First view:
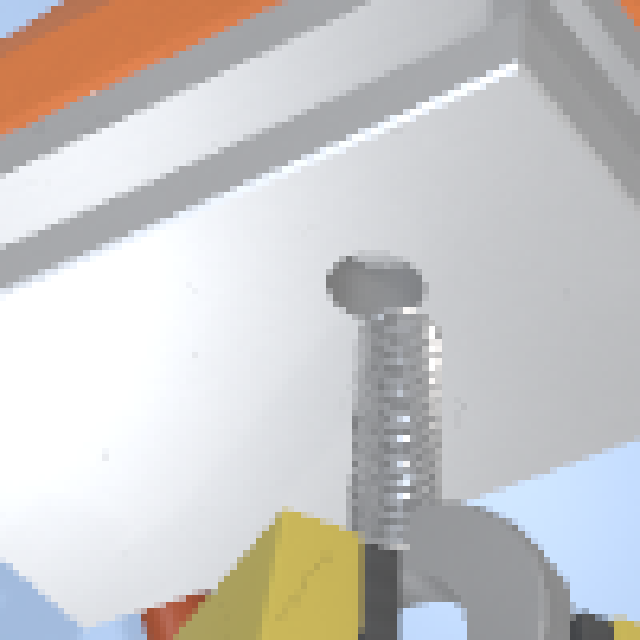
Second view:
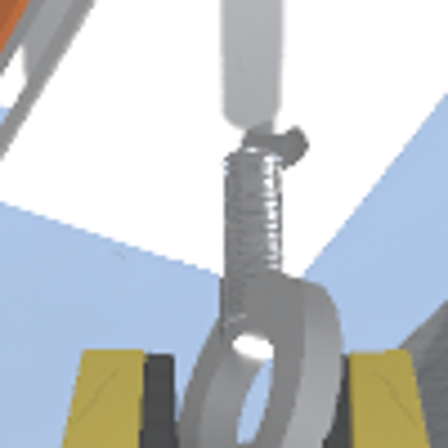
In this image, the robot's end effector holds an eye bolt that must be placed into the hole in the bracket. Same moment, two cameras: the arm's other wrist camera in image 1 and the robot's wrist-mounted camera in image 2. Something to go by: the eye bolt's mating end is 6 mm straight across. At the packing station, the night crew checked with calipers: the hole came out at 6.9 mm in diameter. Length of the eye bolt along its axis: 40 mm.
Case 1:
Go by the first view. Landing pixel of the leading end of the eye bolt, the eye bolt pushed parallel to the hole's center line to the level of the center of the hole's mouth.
(402, 304)
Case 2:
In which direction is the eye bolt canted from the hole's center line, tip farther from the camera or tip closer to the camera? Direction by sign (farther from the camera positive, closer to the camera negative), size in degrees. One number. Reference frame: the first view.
1
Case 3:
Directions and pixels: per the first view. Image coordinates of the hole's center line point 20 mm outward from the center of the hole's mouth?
(350, 510)
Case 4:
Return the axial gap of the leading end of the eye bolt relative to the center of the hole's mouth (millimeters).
3.1 mm
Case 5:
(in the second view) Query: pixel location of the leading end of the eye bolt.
(251, 165)
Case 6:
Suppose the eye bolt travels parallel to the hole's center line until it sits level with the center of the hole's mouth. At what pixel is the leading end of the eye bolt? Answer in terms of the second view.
(249, 143)
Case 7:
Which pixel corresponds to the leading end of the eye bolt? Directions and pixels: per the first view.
(399, 336)
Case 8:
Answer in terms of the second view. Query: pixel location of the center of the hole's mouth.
(273, 146)
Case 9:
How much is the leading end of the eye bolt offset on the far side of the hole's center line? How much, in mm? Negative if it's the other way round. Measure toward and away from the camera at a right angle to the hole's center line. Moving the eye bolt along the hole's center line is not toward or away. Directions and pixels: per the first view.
1.4
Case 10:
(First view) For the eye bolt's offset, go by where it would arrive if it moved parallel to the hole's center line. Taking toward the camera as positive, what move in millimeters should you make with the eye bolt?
1.4 mm
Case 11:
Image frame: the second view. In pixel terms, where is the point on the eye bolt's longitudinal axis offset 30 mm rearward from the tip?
(253, 420)
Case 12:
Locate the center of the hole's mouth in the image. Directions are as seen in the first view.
(376, 287)
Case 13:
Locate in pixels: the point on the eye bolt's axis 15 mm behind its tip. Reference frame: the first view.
(395, 504)
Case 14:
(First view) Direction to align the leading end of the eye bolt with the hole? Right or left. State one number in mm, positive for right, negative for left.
-2.0
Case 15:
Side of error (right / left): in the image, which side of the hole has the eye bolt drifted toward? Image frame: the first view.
Right
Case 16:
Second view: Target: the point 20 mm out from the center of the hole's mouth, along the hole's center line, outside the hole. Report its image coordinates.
(287, 299)
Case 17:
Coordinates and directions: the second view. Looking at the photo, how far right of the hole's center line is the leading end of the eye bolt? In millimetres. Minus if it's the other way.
-2.3
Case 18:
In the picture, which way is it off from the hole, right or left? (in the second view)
left
